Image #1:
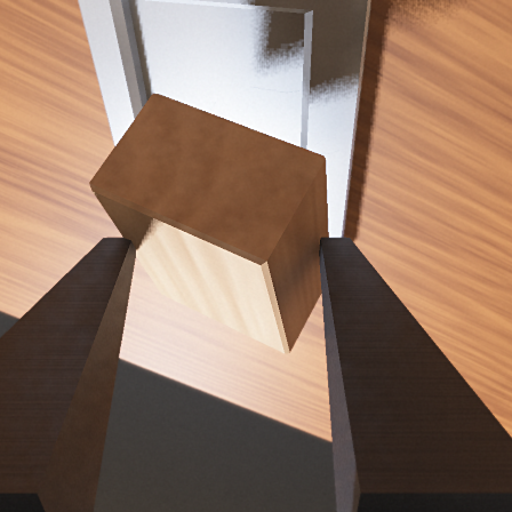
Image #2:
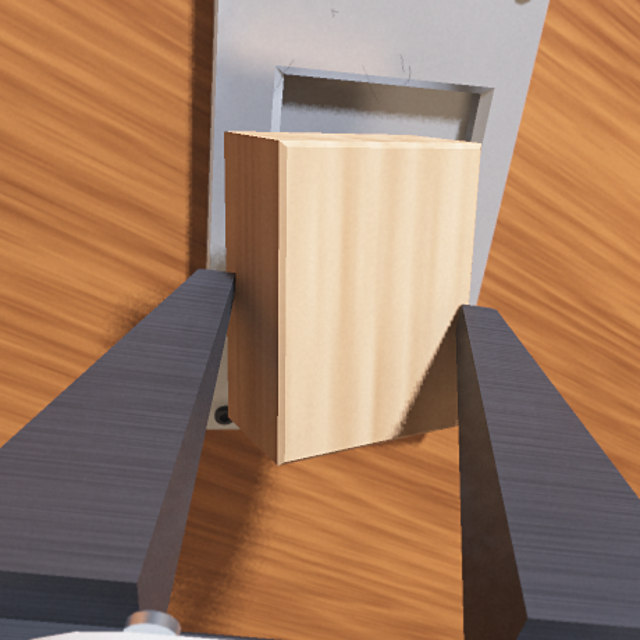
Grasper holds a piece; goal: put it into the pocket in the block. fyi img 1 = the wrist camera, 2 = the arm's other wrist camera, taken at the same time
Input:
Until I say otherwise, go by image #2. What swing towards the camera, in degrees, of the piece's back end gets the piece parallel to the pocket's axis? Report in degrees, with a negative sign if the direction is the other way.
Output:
-7

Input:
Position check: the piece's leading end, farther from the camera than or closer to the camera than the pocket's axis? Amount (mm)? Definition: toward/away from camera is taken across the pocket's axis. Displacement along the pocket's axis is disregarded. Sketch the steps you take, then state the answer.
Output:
Image #2: leading end at [318, 273], pocket at [369, 214]
Image #1: leading end at [255, 193], pocket at [218, 116]
Let g be the gap along the axis, d the offset away from image #2's camera, and s the offset to the right in image #2
s ≈ -14.0 mm
In image #2 it looks 6.0 mm out along the axis: 0.45 g + 0.89 d + 0.08 s = 6.0
In image #1 it looks 12.3 mm out along the axis: 0.64 g - 0.53 d + 0.55 s = 12.3
Solving: g = 26.7 mm, d = -5.5 mm
=> 5.5 mm closer

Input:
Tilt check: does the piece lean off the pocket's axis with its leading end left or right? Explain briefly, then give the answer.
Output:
Leading end at [318, 273]
20 mm back along its center line: [371, 297]
If it were straight, that would be at [333, 329]
The difference has a component of 46.3 px right
At about 5.9 px/mm, that's 46.3 / 5.9 = 7.8 mm
Its back end leans asin(7.8 / 20) = 23° that way, so its leading end points left
=> Left
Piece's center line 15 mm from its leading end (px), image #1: [222, 248]
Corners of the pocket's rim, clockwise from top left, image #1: [117, 2], [303, 18], [297, 206], [155, 189]
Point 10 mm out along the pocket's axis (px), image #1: [208, 141]
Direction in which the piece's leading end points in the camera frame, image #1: [0.47, -0.82, 0.31]
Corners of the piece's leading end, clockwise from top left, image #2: [227, 136], [402, 139], [390, 382], [231, 410]
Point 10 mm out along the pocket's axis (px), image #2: [377, 234]
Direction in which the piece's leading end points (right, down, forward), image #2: [-0.53, -0.27, 0.80]
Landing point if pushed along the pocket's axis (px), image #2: [301, 215]
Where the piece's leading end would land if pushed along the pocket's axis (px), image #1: [276, 119]
